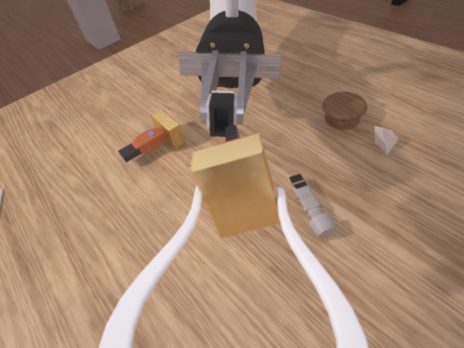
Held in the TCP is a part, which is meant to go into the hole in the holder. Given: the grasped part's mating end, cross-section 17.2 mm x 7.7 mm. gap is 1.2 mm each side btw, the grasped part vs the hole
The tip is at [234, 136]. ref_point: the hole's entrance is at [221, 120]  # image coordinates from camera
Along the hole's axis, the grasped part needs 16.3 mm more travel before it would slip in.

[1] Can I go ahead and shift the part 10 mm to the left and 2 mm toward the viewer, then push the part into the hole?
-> No. Tilt the part's tail end 3° to the left and 7° away from the viewer, pivoting on its tip. Roll it 18° clockwise, as seen from its tail end. Then make that move, and guide it straight in.

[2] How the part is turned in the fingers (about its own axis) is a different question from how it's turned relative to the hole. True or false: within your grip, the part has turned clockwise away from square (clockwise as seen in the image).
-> False

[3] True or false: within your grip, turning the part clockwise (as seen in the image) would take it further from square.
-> False
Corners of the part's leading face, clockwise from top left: [225, 127], [236, 124], [242, 145], [232, 148]
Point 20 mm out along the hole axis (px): [219, 134]
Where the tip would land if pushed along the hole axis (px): [235, 125]
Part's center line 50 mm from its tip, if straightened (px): [230, 181]
